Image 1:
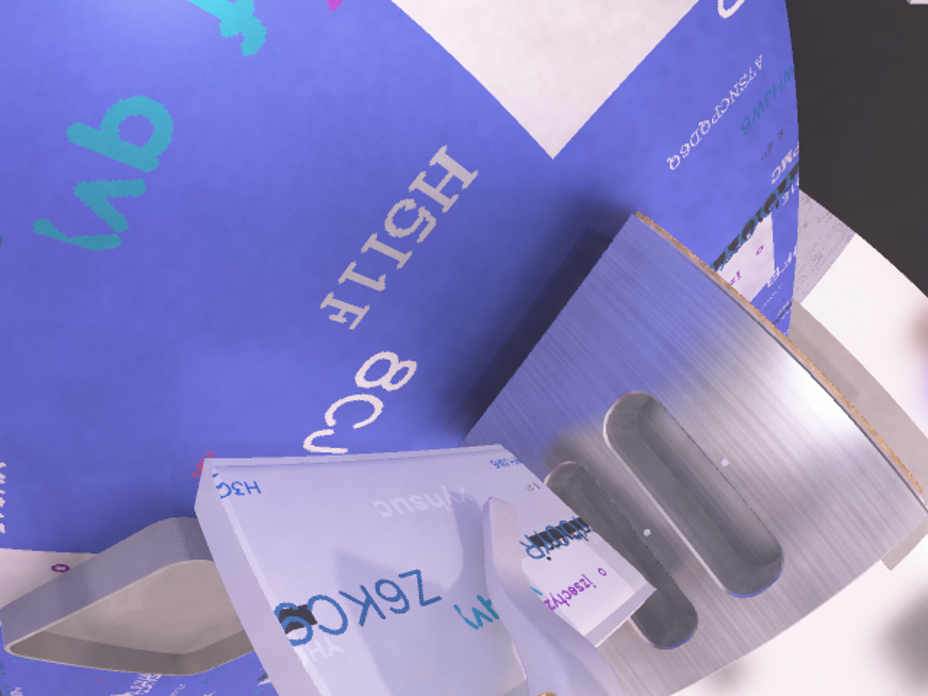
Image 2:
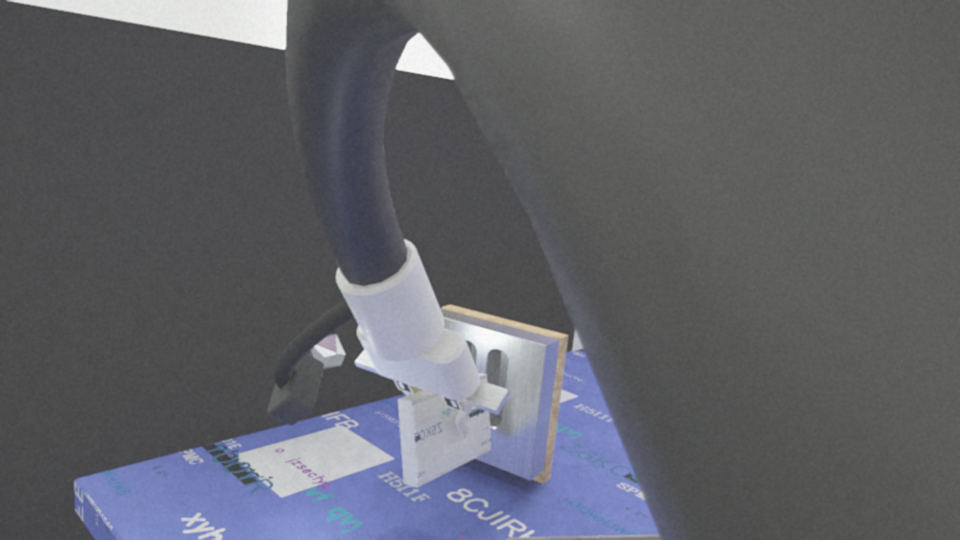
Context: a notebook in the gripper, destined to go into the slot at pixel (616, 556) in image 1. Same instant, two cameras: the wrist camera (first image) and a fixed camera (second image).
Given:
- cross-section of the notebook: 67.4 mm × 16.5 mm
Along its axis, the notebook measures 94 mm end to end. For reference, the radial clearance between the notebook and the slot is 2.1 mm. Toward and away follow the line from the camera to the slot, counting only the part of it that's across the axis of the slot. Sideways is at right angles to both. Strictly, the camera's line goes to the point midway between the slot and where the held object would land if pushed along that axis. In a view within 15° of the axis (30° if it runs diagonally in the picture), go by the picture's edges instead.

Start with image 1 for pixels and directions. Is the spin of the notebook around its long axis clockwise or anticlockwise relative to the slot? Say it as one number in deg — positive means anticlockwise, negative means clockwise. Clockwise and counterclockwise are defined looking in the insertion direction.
11

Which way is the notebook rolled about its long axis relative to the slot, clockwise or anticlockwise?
anticlockwise

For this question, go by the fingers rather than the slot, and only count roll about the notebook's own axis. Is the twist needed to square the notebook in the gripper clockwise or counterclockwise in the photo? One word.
clockwise

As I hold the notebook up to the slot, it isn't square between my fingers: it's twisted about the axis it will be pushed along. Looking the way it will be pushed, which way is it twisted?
Counterclockwise
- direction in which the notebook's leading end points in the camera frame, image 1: [0.66, 0.10, 0.75]
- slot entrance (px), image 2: [494, 388]
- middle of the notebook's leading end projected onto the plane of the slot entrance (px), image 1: [587, 516]

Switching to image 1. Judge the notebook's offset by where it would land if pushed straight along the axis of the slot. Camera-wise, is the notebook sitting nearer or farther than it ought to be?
farther
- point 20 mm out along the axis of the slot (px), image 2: [482, 394]
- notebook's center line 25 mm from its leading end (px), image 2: [464, 419]
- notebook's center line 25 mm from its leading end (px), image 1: [510, 548]
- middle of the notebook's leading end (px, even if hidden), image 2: [482, 411]
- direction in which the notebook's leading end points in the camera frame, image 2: [0.61, -0.10, 0.79]
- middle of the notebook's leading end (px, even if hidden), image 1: [559, 529]
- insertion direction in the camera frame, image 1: [0.70, 0.04, 0.71]

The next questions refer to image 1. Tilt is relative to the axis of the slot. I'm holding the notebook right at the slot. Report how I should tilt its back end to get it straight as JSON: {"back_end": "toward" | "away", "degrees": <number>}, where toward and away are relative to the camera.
{"back_end": "away", "degrees": 5}

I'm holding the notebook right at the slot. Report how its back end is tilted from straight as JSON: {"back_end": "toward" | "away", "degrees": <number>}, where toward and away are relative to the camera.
{"back_end": "toward", "degrees": 5}
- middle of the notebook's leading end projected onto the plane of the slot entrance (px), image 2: [492, 406]
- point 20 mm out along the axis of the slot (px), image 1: [584, 577]

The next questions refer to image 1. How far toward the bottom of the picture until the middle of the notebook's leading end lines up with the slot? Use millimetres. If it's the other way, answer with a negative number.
16.4

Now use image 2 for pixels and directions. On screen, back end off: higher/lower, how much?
Higher, 3°
